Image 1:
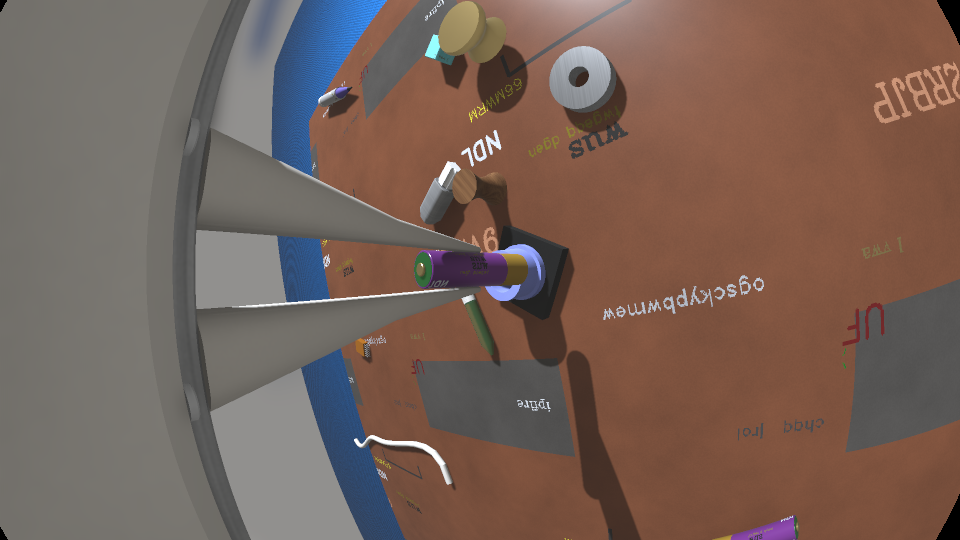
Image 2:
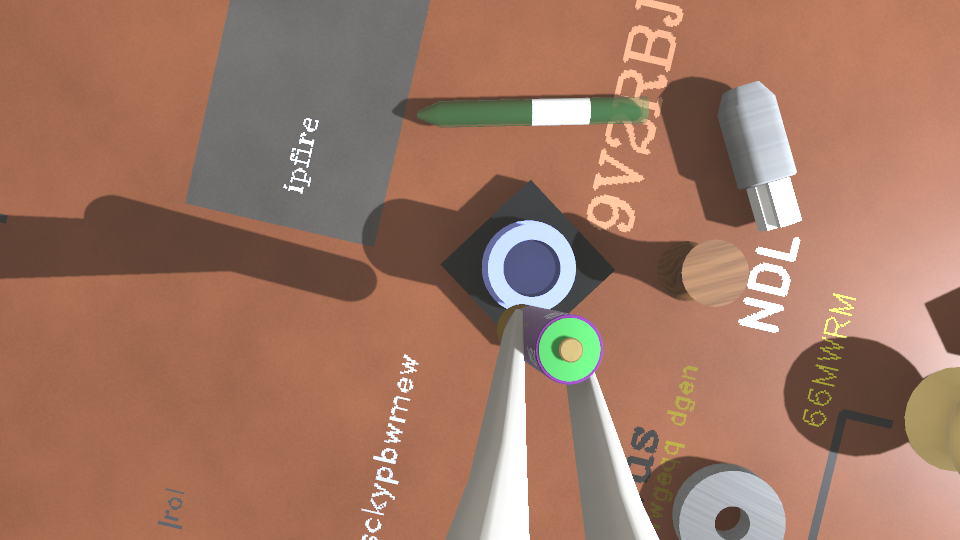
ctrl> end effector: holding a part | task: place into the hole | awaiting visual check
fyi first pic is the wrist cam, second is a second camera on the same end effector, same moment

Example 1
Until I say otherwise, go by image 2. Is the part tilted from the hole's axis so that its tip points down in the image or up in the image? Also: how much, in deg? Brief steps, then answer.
Tip at (521,328)
50 mm back along its center line: (569,349)
If it were straight, that would be at (535,359)
The difference has a component of 9.1 px up in the image
At about 4.92 px/mm, that's 9.1 / 4.92 = 1.8 mm
Its back end leans asin(1.8 / 50) = 2° that way, so its tip points down in the image
=> down, 2 degrees
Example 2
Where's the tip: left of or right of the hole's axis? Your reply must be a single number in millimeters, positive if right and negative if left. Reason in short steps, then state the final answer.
Tip at (521,328), hole at (531,268)
Gap along the axis ≈ 7.5 mm
Pushed straight in, it lands at (520,325)
Its miss has a component of 11.8 px left
Scale that way ≈ 3.34 px/mm
Offset = 11.8 / 3.34 = 3.5 mm
=> -3.5
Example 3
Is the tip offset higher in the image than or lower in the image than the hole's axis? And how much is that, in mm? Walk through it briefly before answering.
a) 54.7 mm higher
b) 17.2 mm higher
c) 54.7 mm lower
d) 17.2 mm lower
Tip at (521,328), hole at (531,268)
Gap along the axis ≈ 7.5 mm
Pushed straight in, it lands at (520,325)
Its miss has a component of 57.5 px down in the image
Scale that way ≈ 3.34 px/mm
Offset = 57.5 / 3.34 = 17.2 mm
=> d
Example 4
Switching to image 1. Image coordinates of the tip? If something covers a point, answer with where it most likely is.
(517,269)
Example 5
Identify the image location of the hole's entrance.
(500,276)
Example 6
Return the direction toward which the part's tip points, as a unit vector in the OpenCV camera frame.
[0.78, 0.00, 0.62]
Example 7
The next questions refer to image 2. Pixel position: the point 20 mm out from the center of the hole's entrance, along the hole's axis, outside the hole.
(537,269)
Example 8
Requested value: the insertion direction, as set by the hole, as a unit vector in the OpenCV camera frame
[0.00, -0.02, 1.00]
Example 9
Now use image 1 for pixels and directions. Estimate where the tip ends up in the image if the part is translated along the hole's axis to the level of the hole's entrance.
(526,267)
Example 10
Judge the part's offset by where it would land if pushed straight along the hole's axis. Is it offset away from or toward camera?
Toward
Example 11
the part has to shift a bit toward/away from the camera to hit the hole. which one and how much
away, 17.5 mm
